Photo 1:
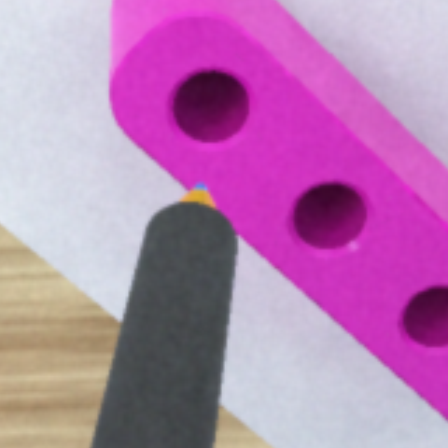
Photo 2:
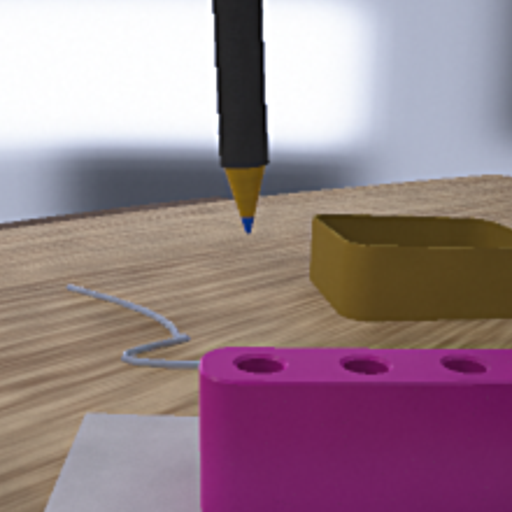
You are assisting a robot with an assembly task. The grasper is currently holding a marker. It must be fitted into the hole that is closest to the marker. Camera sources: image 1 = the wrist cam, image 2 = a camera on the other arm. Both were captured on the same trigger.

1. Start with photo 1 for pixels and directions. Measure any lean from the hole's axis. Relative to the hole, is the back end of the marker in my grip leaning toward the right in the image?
No
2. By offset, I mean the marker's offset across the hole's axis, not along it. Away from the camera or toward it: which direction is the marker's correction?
Away from the camera.
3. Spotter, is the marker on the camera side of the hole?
Yes
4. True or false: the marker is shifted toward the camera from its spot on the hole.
True
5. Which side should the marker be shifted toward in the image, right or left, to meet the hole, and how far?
Right, 4 mm
